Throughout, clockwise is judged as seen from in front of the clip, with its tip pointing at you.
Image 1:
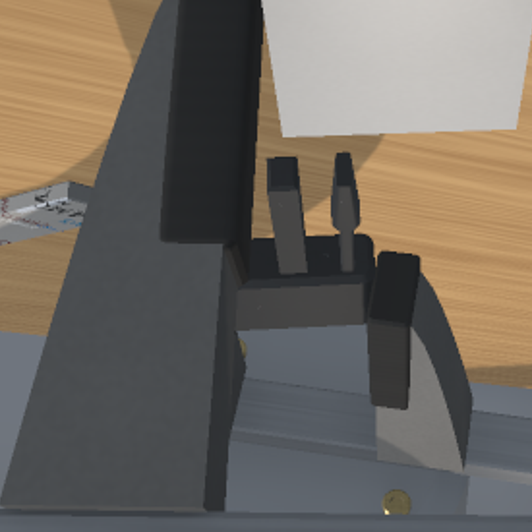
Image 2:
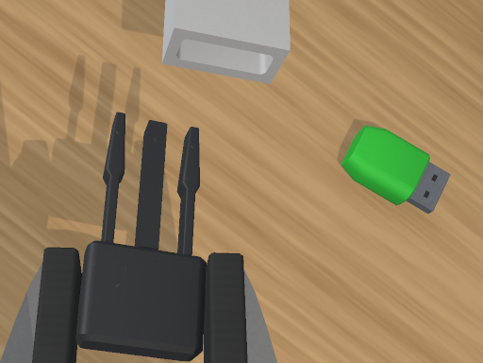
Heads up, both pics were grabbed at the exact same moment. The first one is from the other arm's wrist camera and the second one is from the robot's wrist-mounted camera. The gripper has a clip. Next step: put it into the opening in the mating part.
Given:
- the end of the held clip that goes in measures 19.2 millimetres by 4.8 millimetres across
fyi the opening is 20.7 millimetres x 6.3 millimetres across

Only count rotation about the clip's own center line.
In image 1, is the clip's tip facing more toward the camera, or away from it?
toward
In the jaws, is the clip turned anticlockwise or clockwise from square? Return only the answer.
anticlockwise
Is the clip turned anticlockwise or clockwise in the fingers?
anticlockwise
